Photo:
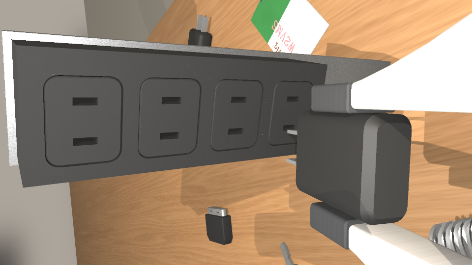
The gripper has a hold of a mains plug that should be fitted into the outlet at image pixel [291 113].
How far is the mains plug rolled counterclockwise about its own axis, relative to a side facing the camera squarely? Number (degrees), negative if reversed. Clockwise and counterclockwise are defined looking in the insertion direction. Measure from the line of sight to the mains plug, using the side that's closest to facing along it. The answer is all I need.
+14
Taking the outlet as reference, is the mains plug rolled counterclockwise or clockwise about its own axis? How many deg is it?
0°
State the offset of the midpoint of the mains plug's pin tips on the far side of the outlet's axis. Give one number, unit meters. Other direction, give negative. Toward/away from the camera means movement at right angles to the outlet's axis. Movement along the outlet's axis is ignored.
+0.0060
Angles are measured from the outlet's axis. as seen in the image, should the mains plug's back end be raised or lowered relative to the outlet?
it should be lowered.
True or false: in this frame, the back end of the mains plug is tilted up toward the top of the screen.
True
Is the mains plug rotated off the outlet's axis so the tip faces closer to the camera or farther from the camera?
Farther
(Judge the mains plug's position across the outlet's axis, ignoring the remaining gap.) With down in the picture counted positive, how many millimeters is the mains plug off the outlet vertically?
12.9 mm
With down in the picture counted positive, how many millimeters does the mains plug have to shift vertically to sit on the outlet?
-12.9 mm
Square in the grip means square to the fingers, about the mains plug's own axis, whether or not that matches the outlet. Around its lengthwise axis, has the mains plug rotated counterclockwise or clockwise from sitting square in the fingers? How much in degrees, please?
Clockwise, 2°
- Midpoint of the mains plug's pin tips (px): [293, 145]
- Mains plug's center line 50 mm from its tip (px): [366, 164]
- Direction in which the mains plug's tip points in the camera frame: [-0.31, -0.07, 0.95]
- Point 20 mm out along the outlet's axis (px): [325, 124]
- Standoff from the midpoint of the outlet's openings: 0.0021 m
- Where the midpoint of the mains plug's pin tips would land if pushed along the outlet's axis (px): [289, 144]
